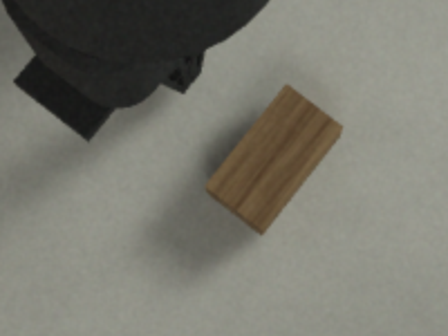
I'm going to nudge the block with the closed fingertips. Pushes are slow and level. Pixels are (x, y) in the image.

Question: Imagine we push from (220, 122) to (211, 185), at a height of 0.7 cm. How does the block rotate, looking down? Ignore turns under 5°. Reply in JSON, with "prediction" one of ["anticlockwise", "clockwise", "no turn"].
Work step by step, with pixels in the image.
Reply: In the image, it goes mostly down.
The center of mass is at (274, 160).
The push's line passes left of the center of mass.
Pushing down, left of the center of mass, turns it counterclockwise.
Answer: {"prediction": "anticlockwise"}
